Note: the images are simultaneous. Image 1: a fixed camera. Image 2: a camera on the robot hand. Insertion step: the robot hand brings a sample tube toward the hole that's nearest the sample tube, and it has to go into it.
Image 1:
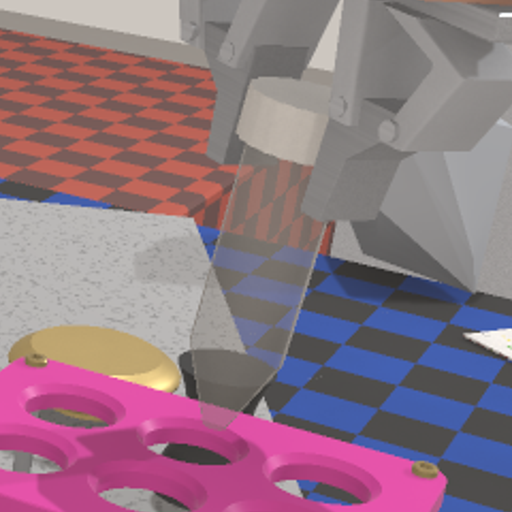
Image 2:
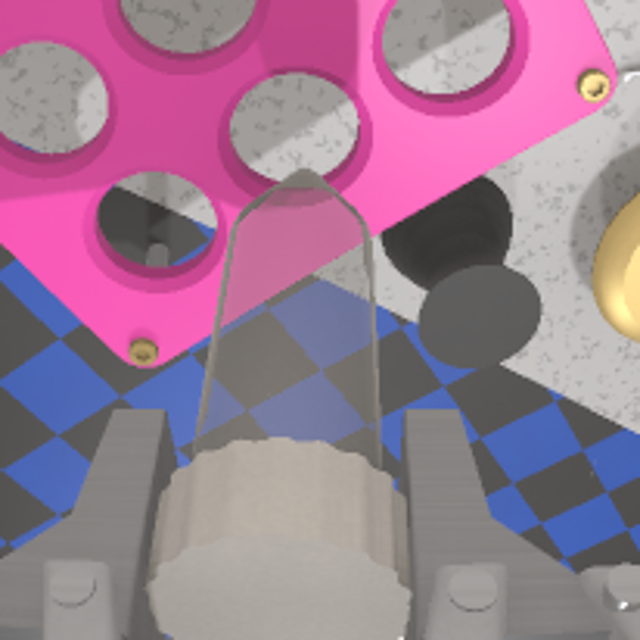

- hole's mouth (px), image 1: (192, 440)
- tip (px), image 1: (213, 424)
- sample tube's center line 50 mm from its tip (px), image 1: (270, 237)
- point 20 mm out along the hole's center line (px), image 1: (205, 364)
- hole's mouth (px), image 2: (295, 139)
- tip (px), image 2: (304, 182)
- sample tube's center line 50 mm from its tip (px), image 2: (291, 380)
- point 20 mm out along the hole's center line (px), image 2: (300, 192)
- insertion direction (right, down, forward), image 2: [-0.09, -0.68, 0.73]
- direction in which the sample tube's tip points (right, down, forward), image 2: [0.00, -0.72, 0.69]
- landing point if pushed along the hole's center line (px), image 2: (304, 175)
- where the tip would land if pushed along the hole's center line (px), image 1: (212, 434)
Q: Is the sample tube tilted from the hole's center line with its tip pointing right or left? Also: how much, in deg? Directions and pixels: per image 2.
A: right, 5.3°
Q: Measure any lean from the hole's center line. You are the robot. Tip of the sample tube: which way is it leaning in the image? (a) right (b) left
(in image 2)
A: a
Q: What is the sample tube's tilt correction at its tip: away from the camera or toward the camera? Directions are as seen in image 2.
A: The tip needs 3.2° away from the camera.
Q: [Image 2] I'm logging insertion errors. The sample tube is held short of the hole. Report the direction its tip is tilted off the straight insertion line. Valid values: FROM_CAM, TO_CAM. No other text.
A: TO_CAM
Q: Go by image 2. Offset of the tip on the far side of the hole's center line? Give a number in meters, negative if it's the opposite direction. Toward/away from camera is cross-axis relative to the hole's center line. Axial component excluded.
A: 0.007
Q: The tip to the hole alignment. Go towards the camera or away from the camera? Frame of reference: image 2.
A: towards
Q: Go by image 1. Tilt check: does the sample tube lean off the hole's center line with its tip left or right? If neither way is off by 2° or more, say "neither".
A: left
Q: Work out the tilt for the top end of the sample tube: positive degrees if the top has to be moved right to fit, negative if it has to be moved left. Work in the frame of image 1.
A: -6.0°
